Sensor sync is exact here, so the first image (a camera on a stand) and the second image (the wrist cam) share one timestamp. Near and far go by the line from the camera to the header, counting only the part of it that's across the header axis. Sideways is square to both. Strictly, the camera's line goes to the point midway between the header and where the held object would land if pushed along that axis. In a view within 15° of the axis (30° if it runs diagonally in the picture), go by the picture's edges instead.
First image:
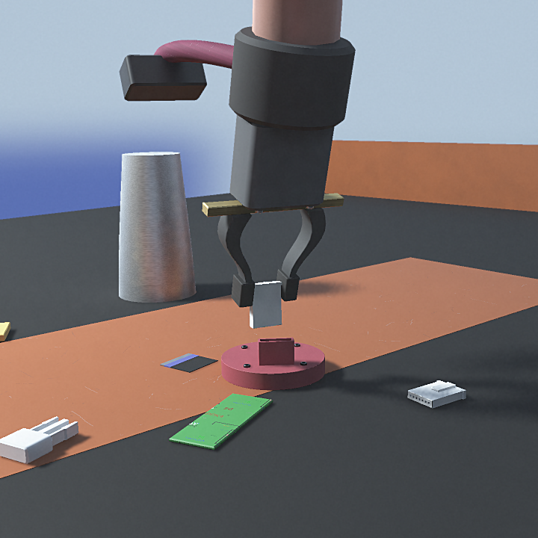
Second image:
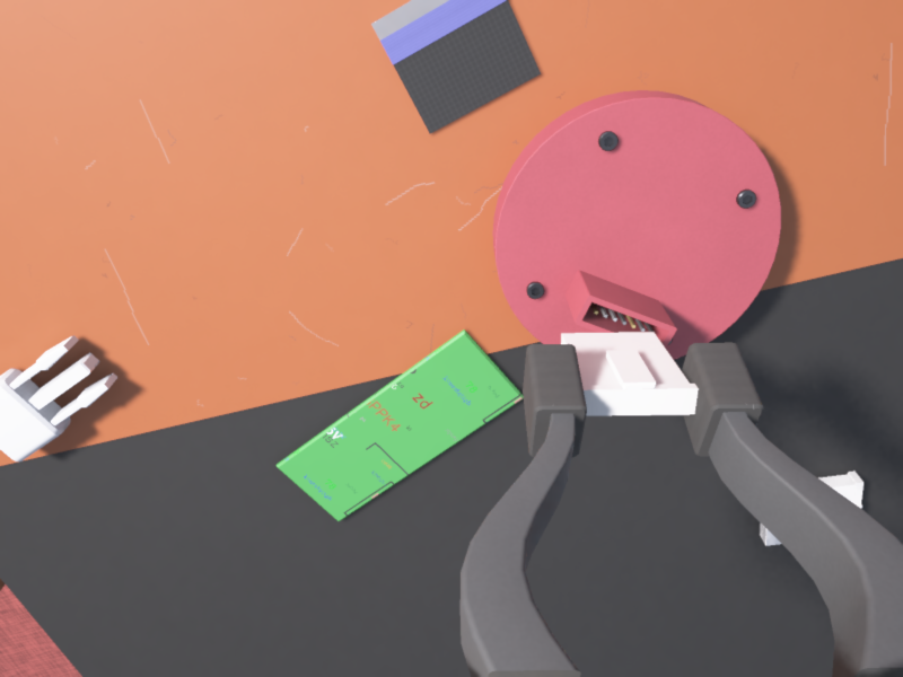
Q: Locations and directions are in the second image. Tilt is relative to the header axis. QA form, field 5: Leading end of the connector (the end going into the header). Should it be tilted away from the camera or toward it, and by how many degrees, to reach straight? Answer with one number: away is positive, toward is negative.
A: -2.9°
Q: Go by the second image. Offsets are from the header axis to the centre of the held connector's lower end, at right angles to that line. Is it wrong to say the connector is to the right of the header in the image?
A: Yes
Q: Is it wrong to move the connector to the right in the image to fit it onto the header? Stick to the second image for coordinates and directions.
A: No
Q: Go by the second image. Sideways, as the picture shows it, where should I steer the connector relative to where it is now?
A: Further right
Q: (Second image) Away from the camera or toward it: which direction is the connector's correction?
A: Away from the camera.
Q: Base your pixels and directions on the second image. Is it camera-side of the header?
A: Yes.
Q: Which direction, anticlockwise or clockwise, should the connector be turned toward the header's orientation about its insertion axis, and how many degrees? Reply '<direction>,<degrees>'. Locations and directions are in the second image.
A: clockwise,22.1
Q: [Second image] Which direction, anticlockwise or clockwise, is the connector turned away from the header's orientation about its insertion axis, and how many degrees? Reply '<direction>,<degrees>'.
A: anticlockwise,22.1
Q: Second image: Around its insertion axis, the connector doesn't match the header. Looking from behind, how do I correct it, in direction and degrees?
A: Clockwise by 22.1°
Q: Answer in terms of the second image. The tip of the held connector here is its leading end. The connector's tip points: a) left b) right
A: a
